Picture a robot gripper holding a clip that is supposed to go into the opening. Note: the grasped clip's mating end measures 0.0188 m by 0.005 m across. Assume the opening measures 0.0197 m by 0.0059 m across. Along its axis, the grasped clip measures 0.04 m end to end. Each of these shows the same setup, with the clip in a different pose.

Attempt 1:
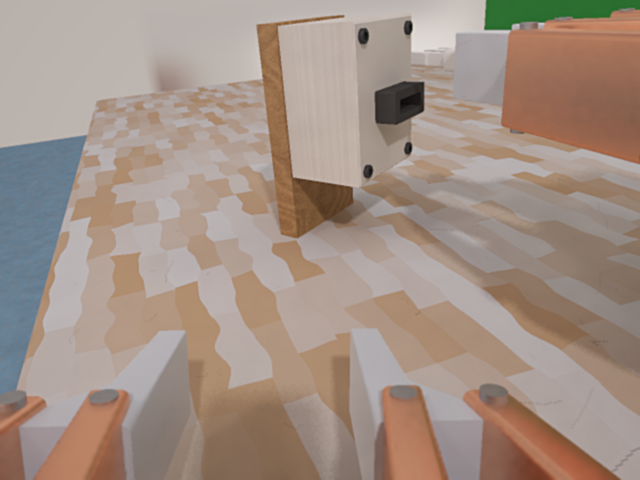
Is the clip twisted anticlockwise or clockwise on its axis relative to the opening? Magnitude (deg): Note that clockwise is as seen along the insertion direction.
0°
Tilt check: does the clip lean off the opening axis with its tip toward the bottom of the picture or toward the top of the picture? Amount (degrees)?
Up, 3°
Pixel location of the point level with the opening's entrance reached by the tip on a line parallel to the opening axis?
[417, 55]

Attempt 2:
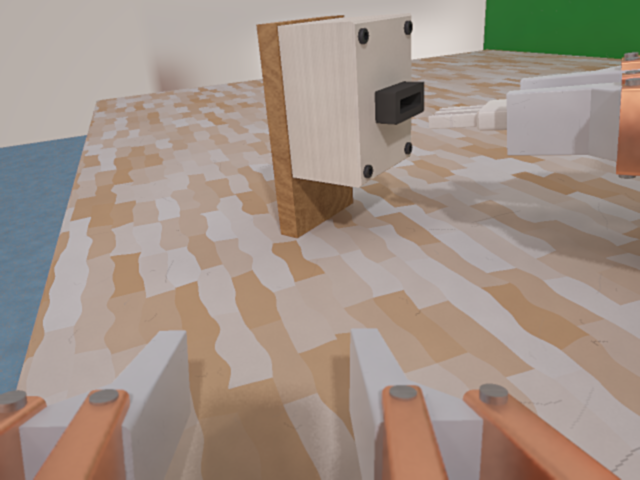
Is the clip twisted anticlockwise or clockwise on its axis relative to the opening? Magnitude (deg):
0°
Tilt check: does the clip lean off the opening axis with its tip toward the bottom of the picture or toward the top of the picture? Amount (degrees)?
Down, 7°
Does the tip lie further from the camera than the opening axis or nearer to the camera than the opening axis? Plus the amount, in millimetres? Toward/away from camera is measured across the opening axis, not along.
Further, 1.2 mm
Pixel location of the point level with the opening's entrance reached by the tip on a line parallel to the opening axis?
[410, 116]

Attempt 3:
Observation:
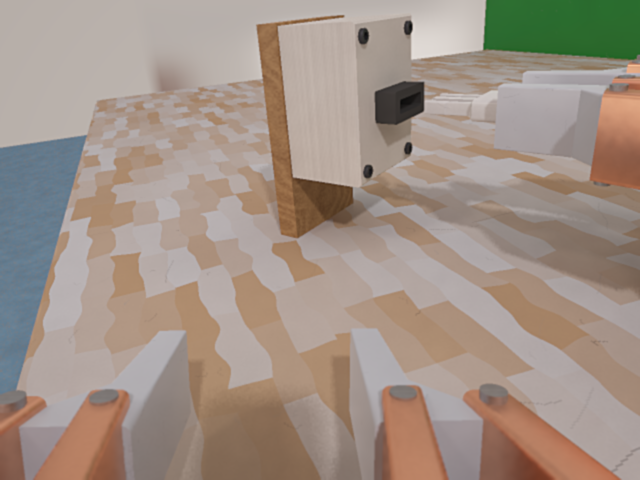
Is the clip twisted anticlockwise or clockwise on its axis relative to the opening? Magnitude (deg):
0°
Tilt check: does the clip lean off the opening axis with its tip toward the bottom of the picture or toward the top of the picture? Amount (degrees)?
0°
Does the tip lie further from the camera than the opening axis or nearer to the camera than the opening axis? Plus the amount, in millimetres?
0.0 mm
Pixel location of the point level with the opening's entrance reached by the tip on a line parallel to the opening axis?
[410, 102]

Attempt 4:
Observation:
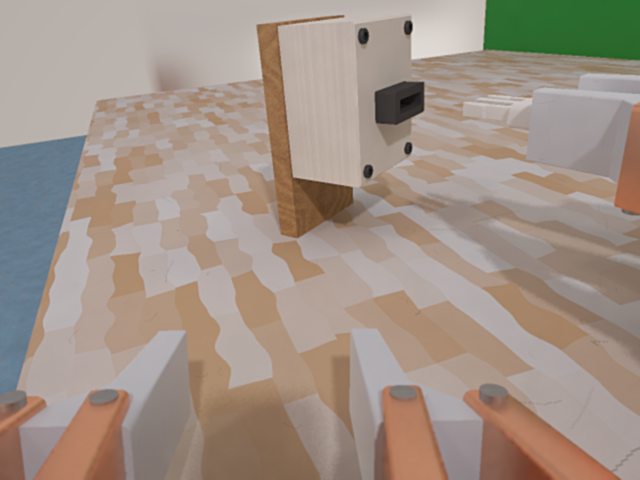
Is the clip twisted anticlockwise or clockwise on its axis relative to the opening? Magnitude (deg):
0°
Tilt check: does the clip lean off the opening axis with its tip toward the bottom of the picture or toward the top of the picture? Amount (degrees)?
Up, 3°
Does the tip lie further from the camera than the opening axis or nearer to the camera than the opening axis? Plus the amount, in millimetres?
Nearer, 6.4 mm
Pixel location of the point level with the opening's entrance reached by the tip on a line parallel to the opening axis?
[403, 102]

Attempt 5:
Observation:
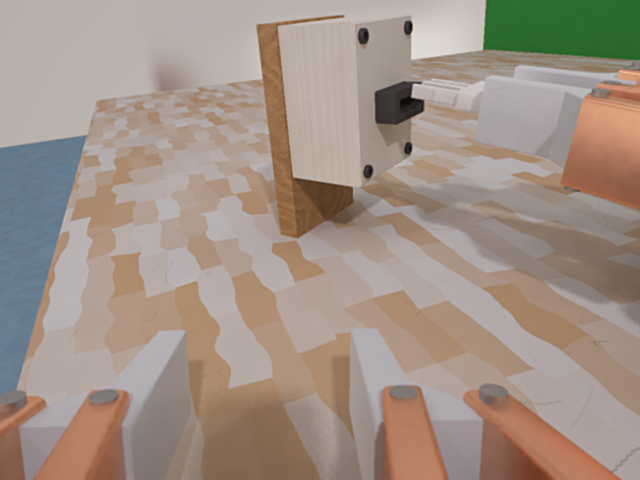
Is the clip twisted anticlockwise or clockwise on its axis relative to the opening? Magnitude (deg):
Clockwise, 1°
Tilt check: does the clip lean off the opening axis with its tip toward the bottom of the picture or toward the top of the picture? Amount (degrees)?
Up, 7°
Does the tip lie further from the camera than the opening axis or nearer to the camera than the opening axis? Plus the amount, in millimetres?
Nearer, 5.2 mm
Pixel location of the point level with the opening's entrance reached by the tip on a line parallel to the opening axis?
[406, 87]

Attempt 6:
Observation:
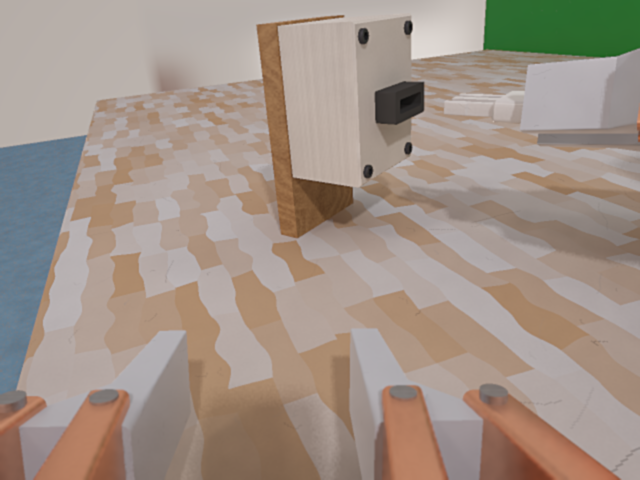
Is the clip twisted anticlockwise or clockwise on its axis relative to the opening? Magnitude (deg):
0°
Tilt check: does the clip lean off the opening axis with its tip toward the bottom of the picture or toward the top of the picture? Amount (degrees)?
0°
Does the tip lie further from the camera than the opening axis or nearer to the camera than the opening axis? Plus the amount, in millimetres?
0.0 mm
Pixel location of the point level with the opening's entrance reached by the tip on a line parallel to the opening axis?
[410, 101]

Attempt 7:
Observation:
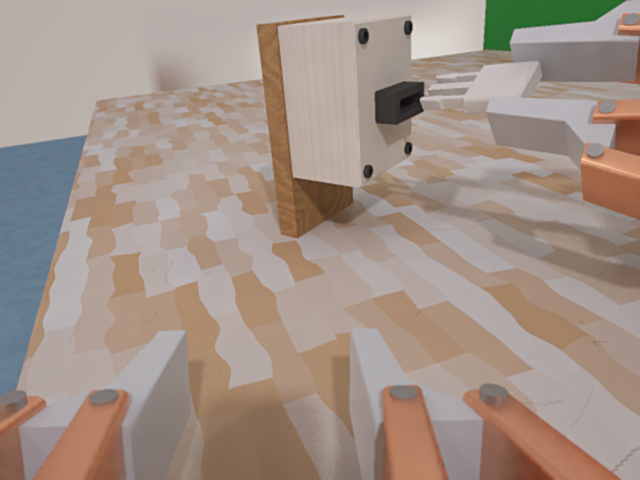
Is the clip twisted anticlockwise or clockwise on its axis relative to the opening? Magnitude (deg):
Anticlockwise, 25°
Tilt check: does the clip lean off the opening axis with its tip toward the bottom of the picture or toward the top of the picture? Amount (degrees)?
Down, 4°
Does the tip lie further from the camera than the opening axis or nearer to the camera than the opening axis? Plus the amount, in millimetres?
Further, 3.2 mm
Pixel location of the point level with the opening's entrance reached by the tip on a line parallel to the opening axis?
[415, 92]

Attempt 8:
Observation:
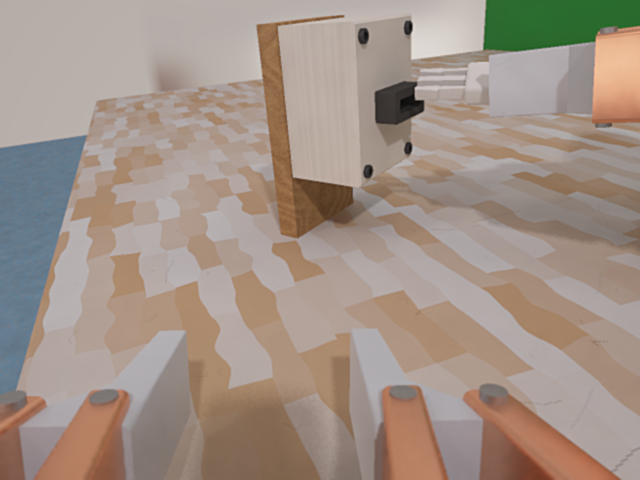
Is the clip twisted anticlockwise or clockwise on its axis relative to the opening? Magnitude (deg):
Anticlockwise, 18°
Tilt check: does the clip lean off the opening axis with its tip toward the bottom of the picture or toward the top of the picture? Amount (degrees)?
Down, 3°
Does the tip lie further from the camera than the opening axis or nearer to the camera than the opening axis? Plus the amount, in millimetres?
Nearer, 1.4 mm
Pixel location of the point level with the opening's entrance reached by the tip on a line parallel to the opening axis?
[410, 84]
